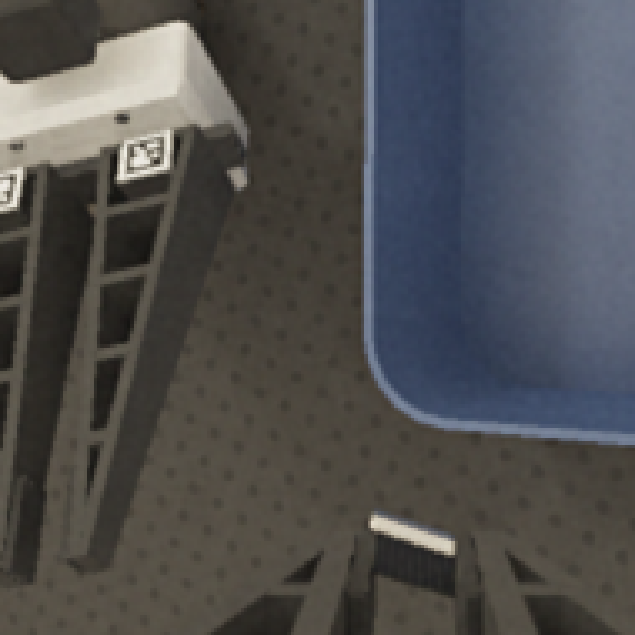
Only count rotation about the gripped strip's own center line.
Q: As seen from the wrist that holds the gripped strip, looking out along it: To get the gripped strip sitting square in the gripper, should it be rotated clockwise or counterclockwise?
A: counterclockwise
